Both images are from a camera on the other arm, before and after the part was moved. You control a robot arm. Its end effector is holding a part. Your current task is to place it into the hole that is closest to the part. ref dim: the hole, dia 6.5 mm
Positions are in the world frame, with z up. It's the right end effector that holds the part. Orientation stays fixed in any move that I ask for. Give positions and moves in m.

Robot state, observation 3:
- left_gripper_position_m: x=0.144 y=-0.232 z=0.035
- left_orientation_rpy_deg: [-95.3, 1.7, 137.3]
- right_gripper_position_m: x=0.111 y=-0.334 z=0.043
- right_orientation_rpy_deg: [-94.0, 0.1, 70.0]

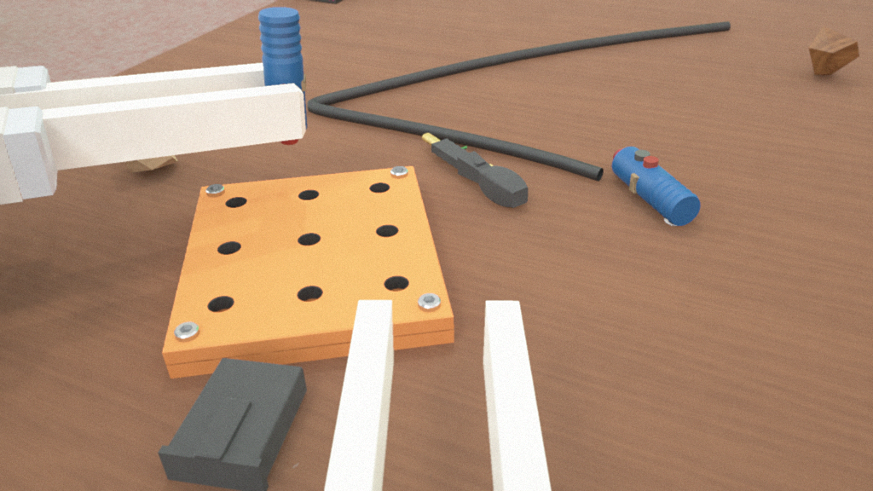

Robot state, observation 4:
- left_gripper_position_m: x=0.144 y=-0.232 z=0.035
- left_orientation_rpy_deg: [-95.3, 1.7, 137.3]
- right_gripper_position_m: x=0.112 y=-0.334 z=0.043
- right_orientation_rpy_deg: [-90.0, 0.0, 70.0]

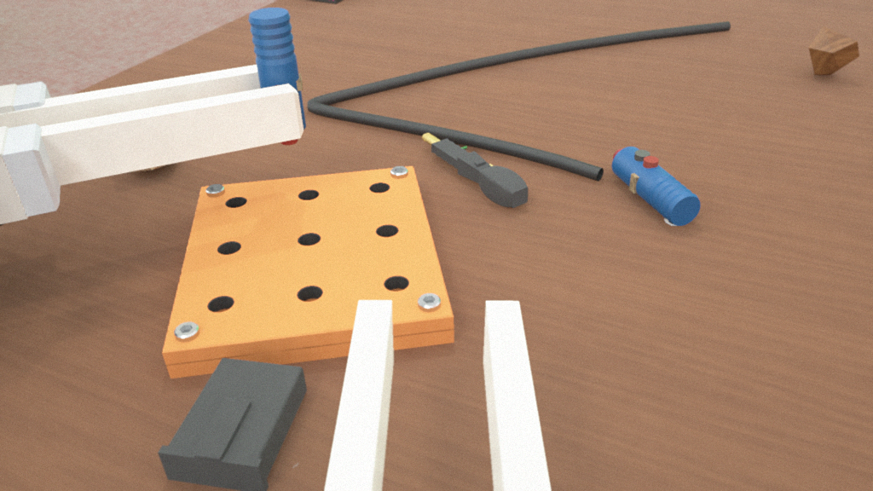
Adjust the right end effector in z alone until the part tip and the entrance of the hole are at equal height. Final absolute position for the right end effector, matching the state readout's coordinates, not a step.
x=0.112 y=-0.334 z=0.024

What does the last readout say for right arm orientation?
[-90.0, 0.0, 70.0]
